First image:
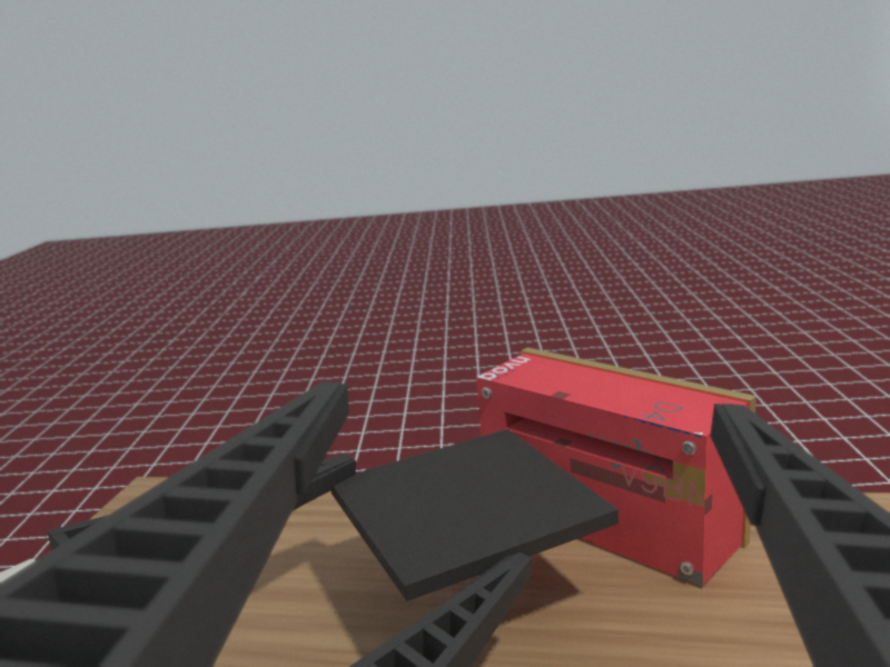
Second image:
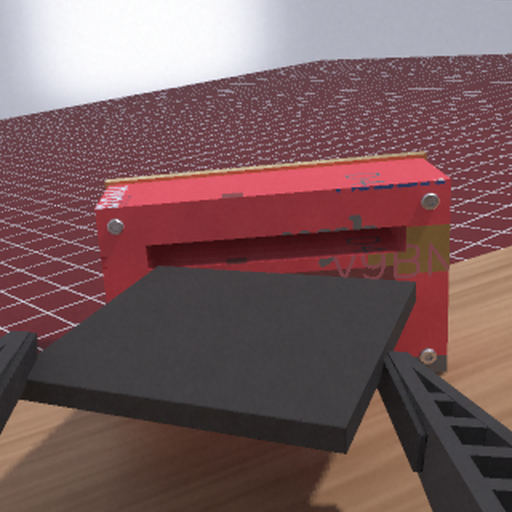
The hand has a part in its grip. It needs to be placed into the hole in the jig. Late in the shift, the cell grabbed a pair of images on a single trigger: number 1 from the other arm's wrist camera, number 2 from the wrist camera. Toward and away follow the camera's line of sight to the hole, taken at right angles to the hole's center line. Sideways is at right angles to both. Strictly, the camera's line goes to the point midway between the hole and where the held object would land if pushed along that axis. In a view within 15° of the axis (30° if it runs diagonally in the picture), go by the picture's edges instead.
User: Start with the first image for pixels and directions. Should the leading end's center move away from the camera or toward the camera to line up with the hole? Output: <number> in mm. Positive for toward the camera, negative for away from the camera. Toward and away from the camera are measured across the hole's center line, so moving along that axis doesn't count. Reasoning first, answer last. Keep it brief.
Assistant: The first image: leading end at x=557, y=471, hole at x=581, y=443
The second image: leading end at x=277, y=282, hole at x=273, y=248
Let g be the gap along the axis, d the offset away from the first image's camera, and s the offset downward in the first image
s ≈ 3.4 mm
In the first image it looks 12.6 mm out along the axis: 0.68 g + 0.74 d - 0.01 s = 12.6
In the second image it looks -1.0 mm across the axis (right is positive): -0.84 d + 0.54 s = -1.0
Solving: g = 14.9 mm, d = 3.4 mm
Final answer: 3.4
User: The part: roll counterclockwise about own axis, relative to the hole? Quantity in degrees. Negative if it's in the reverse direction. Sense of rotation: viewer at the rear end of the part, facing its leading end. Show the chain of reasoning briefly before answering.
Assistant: Across its leading end, its midline runs from x=557, y=464 to x=558, y=477
Matched to the hole, that would run from x=557, y=464 to x=558, y=477
So it's rolled about 0°
Final answer: 0
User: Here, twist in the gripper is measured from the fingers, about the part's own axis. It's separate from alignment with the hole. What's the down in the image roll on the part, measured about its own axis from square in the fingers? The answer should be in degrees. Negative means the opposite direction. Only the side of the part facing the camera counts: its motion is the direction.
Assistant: -7
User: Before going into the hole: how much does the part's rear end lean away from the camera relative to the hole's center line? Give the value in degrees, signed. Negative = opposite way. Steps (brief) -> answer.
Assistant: If it were straight, the part would be seen about 45° from end-on
It's seen about 62° from end-on
Its rear end leans 62 - 45 = 17° away from the camera, so its leading end points toward the camera
Final answer: 17
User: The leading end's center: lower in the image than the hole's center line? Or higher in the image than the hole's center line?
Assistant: Lower
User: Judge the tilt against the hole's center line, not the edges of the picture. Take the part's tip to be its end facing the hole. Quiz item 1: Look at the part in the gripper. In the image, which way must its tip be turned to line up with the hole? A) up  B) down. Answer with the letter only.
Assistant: A
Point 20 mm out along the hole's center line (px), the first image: x=549, y=465
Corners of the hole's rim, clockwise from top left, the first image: x=504, y=411, x=673, y=460, x=672, y=480, x=505, y=429
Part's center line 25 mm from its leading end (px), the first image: x=496, y=491
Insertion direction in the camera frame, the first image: [0.68, -0.28, 0.68]
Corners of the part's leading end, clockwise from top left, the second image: x=158, y=265, x=416, y=281, x=415, y=301, x=160, y=282
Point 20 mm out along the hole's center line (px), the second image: x=278, y=271
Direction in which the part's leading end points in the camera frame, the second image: [0.47, -0.33, 0.82]
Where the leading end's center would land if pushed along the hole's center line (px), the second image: x=273, y=264
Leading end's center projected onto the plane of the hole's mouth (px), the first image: x=581, y=454
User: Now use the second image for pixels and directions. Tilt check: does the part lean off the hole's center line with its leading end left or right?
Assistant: Right
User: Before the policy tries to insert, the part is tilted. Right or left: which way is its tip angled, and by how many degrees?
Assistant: Right, 21 degrees
